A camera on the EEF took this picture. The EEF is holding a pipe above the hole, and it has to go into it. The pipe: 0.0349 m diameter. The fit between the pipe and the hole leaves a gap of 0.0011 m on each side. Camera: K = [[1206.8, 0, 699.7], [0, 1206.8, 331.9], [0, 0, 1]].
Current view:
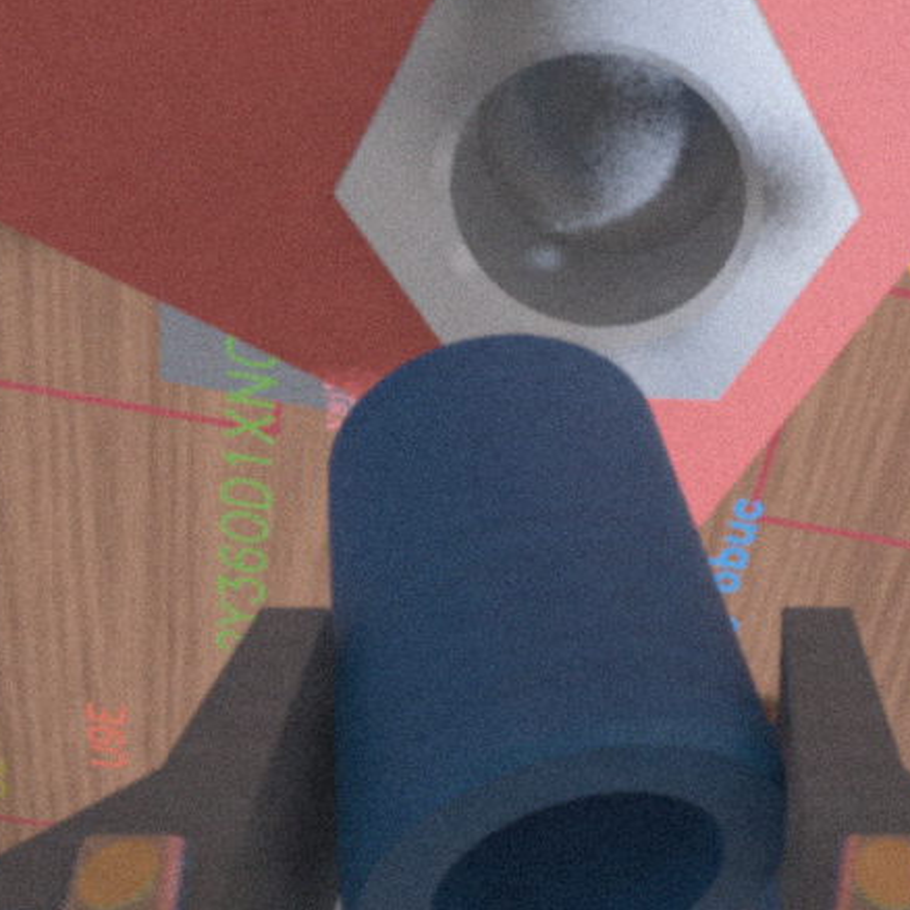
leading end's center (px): (498,469)
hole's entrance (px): (597,204)
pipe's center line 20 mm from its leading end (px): (526,609)
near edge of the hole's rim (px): (629,62)
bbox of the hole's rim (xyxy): [447, 58, 746, 333]
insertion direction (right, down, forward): [0.00, -0.49, 0.87]
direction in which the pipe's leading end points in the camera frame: [-0.26, -0.56, 0.78]
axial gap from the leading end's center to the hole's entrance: 34 mm
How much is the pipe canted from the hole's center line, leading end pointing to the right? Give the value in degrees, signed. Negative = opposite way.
-16.3
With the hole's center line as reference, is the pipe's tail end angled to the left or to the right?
right
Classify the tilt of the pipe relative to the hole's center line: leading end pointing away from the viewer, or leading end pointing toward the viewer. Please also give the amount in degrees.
2.4° toward
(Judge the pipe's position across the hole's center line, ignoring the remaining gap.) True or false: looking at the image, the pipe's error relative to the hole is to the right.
False
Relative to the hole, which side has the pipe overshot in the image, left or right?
Left
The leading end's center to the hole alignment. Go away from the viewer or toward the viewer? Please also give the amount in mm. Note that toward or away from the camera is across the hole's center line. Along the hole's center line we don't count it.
17 mm toward
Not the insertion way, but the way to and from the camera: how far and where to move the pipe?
17 mm closer to the camera
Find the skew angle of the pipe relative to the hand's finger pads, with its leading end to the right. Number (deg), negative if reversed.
-15.2
